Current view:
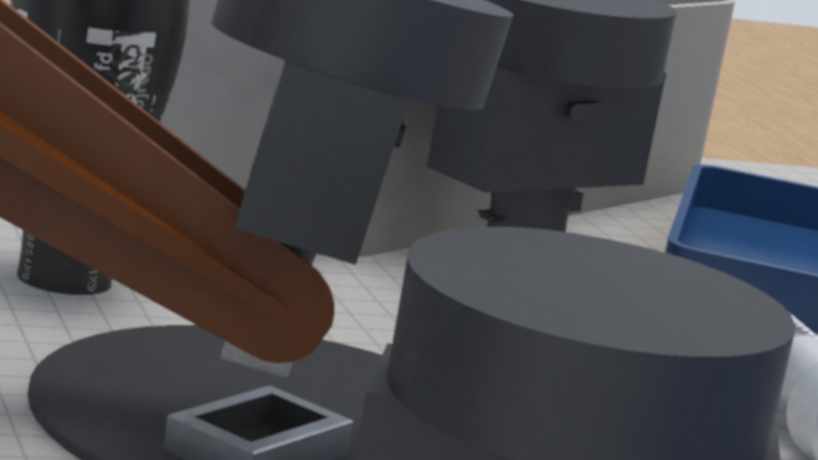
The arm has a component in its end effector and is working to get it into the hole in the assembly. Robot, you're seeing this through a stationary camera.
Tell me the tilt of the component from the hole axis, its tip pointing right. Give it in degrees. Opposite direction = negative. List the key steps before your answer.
Tip at (255, 356)
50 mm back along its center line: (335, 102)
If it were straight, that would be at (296, 97)
The difference has a component of 39.2 px right
At about 5.52 px/mm, that's 39.2 / 5.52 = 7.1 mm
Its tail end leans asin(7.1 / 50) = 8° that way, so its tip points left
So: -8

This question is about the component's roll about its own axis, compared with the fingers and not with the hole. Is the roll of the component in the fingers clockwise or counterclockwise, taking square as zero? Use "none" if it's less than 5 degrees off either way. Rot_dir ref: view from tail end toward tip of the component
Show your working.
Across its tip, its midline runs from (224, 346) to (286, 365)
Square in the fingers, that would run from (224, 348) to (286, 364)
So it's rolled about 10° clockwise
So: Clockwise

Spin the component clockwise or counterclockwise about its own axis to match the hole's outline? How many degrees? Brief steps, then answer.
Across its tip, its midline runs from (224, 346) to (286, 365)
Matched to the hole, that would run from (231, 343) to (280, 368)
So it's rolled about 36° counterclockwise
So: 36 degrees clockwise

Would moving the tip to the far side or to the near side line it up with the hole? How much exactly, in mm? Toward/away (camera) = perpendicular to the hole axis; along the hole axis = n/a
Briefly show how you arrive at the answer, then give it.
Tip at (255, 356), hole at (262, 416)
Gap along the axis ≈ 11.3 mm
Pushed straight in, it lands at (246, 412)
Its miss has a component of 1.8 px to the far side
Scale that way ≈ 1.89 px/mm
Offset = 1.8 / 1.89 = 1.0 mm
So: 1.0 mm to the near side

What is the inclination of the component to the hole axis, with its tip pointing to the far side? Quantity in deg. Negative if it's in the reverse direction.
-5

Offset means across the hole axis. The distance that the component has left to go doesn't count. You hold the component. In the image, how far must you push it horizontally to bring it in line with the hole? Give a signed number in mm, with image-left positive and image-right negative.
-3.0 mm

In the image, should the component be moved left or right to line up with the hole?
Right

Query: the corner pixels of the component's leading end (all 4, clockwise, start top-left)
(227, 333), (288, 351), (284, 380), (221, 361)

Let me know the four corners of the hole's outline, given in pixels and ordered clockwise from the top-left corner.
(193, 416), (272, 393), (329, 417), (251, 442)

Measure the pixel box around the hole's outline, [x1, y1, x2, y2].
[193, 393, 329, 442]

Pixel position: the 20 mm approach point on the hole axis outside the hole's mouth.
(278, 316)

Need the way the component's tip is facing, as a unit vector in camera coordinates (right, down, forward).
[-0.29, 0.94, 0.20]
